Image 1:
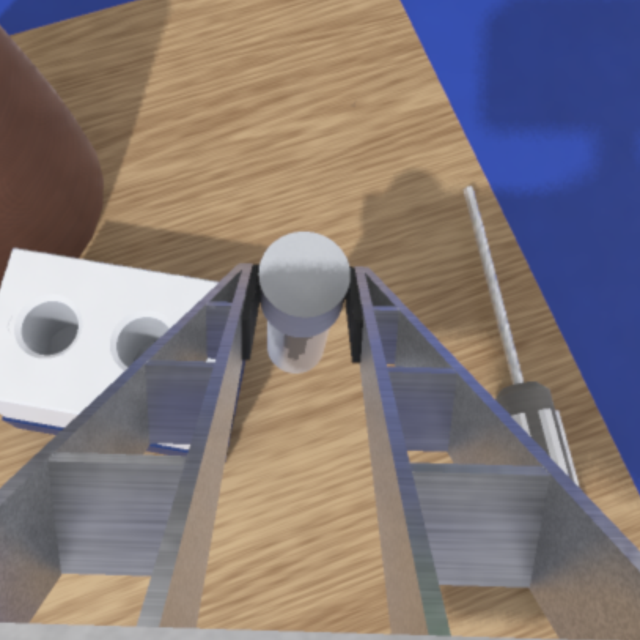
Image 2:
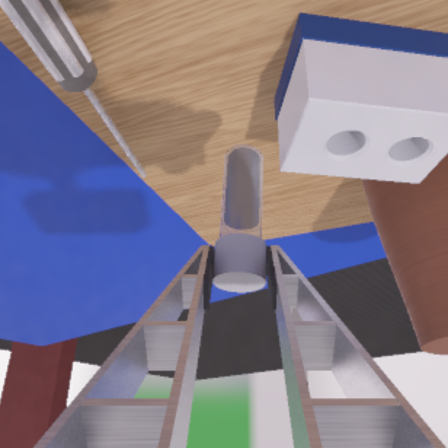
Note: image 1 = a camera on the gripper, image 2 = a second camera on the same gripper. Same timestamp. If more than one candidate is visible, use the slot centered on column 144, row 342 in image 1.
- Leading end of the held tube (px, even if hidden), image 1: (295, 346)
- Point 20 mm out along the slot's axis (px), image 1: (129, 319)
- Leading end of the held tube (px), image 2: (243, 155)
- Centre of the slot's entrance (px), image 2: (346, 146)
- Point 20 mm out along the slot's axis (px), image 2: (351, 186)
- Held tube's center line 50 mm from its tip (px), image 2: (239, 268)
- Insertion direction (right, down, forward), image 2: [0.00, -0.91, 0.42]
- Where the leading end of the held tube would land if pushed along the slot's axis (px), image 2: (243, 143)
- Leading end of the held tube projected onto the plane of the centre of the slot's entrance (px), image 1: (295, 353)

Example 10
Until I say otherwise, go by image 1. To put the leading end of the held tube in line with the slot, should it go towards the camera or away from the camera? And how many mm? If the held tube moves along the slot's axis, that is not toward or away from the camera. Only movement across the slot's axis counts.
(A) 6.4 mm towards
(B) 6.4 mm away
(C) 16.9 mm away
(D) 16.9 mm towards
C

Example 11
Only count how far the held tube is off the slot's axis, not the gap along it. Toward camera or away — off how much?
16.9 mm toward the camera.

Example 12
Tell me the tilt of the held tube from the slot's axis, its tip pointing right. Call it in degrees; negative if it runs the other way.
-1.3

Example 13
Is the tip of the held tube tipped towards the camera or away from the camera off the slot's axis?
Away

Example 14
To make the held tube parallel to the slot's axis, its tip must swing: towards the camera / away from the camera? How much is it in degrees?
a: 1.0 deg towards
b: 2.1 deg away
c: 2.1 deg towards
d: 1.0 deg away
c
